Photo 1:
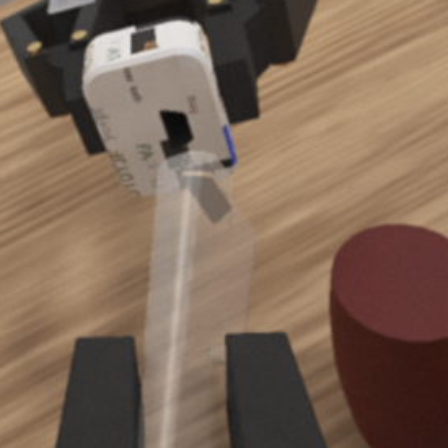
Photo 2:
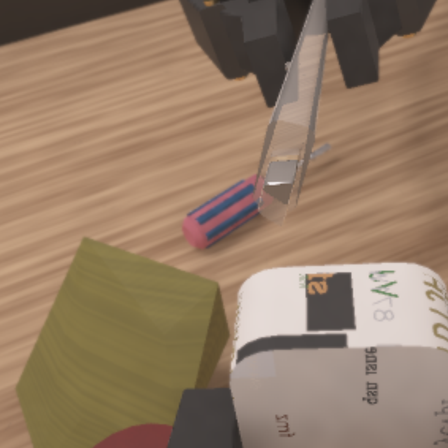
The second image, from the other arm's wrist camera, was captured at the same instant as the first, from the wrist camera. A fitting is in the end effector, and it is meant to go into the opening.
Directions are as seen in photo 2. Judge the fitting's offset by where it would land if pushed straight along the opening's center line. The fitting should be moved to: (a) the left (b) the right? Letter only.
b
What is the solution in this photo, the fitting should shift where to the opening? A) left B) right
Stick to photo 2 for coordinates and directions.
B
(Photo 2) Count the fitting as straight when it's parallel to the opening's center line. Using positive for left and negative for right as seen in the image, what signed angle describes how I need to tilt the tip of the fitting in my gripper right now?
-8°
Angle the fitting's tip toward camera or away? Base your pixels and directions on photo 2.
toward
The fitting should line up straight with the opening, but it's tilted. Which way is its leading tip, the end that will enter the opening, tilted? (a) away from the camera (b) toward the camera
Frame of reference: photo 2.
a
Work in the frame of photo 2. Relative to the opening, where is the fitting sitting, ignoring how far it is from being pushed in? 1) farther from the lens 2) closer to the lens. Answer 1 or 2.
2
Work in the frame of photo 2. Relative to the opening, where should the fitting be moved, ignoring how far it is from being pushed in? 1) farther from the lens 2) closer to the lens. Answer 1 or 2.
1
